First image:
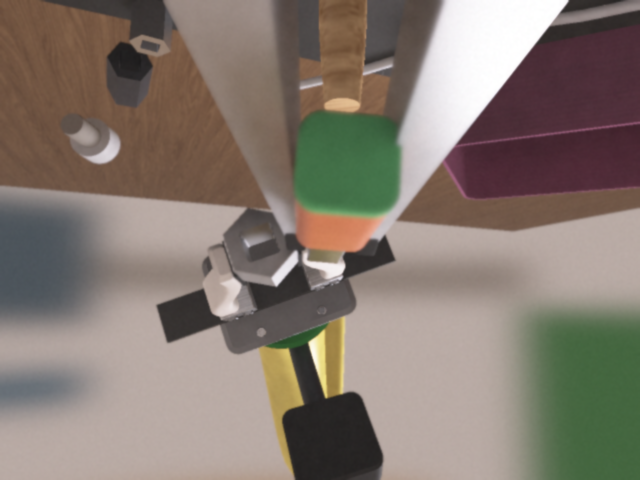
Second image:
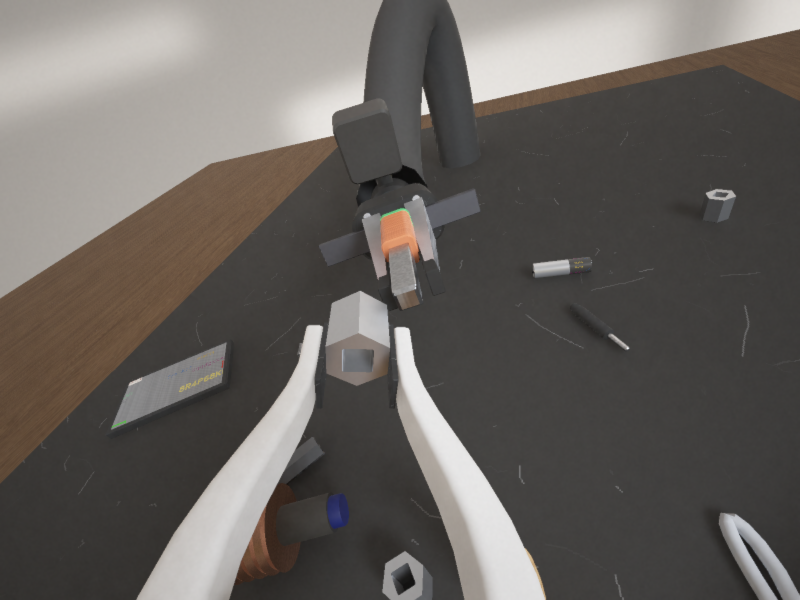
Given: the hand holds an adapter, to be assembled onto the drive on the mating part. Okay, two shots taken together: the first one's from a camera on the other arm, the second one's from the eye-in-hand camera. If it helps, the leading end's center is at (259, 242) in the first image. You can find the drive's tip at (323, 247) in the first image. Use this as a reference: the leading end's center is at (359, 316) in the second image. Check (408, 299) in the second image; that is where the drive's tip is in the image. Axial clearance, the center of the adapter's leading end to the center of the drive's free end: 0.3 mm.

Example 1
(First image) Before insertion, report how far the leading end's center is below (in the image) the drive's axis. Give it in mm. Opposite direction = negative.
-1.5
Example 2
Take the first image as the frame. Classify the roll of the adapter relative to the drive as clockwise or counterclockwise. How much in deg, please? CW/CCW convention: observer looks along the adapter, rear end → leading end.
24.4 degrees clockwise
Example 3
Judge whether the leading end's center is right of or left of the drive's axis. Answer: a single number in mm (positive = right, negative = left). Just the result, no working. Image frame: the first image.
-19.0
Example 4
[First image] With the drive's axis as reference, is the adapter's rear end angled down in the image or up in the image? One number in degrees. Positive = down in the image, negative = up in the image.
0.0
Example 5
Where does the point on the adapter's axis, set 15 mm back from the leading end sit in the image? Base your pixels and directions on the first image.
(263, 251)
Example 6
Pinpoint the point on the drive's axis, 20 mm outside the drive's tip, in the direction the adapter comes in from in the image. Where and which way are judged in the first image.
(320, 258)
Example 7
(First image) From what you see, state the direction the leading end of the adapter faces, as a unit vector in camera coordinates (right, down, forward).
[0.04, -0.20, -0.98]
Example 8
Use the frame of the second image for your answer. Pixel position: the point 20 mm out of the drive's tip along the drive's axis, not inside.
(413, 335)
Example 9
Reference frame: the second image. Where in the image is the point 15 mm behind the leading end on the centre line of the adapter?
(358, 343)
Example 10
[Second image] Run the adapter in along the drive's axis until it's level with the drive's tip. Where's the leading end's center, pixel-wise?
(359, 315)
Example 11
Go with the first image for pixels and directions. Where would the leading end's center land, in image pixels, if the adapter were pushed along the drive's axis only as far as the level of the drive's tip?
(259, 242)
